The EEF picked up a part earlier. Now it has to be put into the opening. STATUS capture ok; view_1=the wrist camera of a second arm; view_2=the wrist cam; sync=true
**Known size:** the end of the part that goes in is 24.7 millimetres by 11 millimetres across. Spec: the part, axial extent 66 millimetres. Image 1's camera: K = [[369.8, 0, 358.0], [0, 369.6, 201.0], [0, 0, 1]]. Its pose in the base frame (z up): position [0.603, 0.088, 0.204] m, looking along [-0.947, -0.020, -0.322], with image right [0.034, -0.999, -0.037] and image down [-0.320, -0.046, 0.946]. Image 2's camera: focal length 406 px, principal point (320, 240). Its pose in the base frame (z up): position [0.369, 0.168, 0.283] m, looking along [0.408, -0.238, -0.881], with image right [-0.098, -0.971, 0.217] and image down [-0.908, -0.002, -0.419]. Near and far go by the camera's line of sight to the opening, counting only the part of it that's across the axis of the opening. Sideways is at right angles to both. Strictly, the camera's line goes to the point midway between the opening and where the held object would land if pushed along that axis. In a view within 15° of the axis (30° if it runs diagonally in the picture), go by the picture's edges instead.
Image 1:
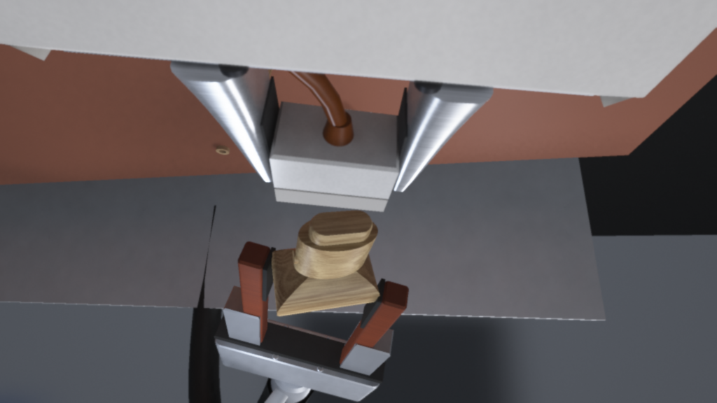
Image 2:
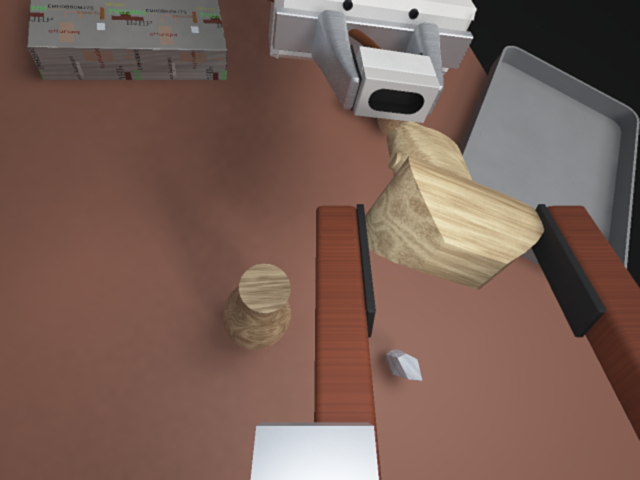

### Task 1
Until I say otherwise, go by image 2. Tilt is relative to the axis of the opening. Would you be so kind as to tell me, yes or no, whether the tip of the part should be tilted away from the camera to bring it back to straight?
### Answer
No
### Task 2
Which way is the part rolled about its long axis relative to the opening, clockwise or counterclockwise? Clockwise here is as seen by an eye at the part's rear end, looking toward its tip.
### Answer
clockwise
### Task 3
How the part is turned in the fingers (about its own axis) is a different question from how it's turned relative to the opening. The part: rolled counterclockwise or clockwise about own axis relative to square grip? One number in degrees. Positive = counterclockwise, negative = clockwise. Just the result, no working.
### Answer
-25
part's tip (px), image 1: (342, 222)
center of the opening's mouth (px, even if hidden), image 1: (333, 180)
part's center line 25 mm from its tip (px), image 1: (332, 253)
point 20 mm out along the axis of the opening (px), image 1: (329, 208)
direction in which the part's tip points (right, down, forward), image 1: [0.21, -0.58, -0.79]
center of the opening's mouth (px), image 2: (396, 102)
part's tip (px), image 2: (421, 139)
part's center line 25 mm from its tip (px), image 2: (433, 178)
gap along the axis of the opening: 25.8 mm
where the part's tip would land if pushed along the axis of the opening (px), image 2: (409, 98)
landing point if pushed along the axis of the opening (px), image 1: (348, 188)
